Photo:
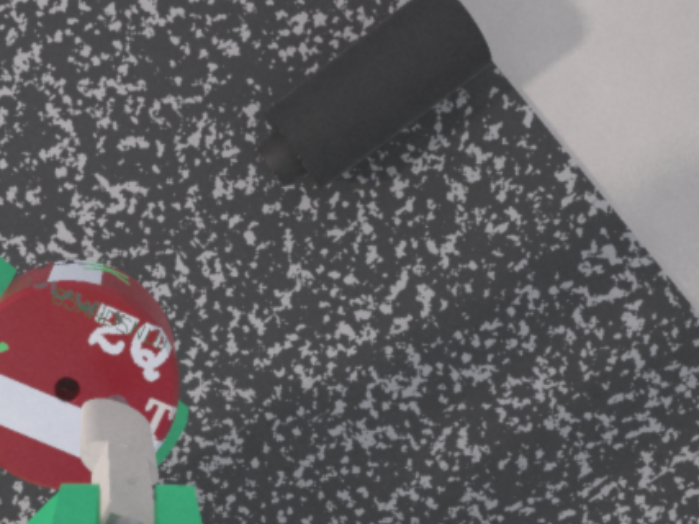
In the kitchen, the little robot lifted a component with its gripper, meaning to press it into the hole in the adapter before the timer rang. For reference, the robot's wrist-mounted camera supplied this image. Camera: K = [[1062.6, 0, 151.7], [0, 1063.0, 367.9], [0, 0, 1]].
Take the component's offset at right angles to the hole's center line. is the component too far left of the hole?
no

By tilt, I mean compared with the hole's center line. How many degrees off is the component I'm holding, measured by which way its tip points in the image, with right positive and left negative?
-2°

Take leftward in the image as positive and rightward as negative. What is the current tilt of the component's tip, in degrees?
2°
